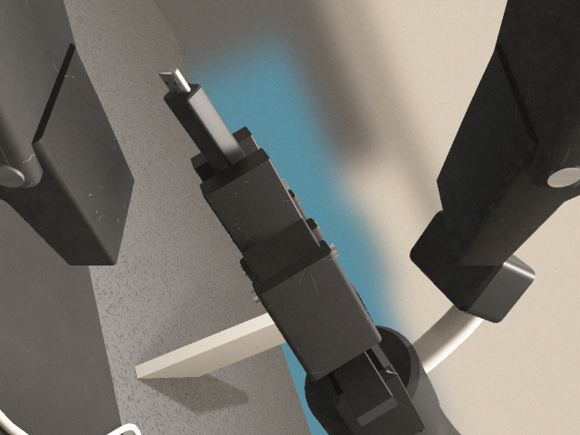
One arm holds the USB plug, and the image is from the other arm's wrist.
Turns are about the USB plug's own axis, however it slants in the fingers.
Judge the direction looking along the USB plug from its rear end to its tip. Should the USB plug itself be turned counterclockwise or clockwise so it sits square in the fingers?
Counterclockwise
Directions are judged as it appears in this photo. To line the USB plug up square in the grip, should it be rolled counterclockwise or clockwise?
Clockwise
